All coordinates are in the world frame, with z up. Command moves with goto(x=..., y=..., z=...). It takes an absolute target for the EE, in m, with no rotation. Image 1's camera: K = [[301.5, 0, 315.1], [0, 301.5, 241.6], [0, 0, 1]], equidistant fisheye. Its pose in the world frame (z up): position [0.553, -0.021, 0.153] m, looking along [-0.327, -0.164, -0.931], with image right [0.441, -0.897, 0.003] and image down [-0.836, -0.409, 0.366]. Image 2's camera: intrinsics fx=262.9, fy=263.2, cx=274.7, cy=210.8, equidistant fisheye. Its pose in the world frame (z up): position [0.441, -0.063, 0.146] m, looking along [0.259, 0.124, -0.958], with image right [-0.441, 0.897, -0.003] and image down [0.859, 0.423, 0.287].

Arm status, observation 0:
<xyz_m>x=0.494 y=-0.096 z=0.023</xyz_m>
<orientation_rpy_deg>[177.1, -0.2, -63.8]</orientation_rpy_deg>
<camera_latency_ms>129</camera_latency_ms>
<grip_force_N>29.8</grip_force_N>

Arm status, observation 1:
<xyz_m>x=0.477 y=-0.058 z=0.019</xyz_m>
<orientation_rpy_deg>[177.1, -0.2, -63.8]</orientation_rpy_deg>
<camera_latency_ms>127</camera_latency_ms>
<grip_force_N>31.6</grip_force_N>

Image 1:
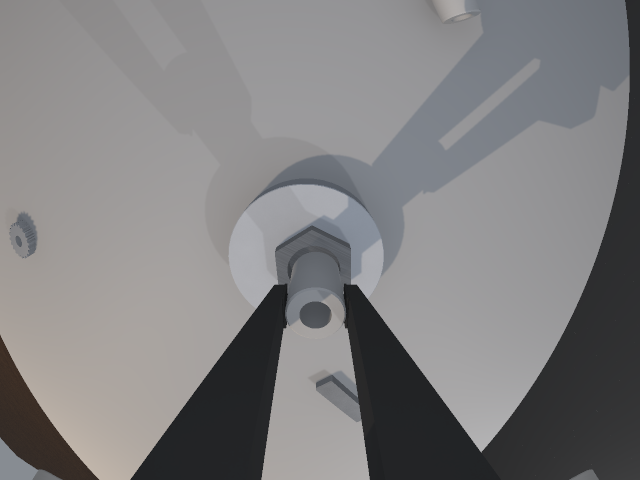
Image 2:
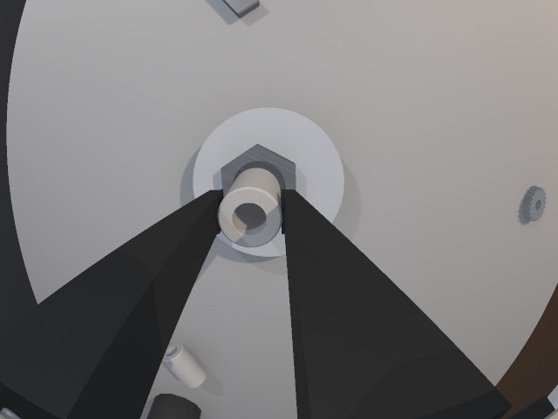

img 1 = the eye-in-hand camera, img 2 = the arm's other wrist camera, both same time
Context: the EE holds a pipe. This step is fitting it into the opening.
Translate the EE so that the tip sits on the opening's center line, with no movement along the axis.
goto(x=0.476, y=-0.058, z=0.019)
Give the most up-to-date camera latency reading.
127 ms
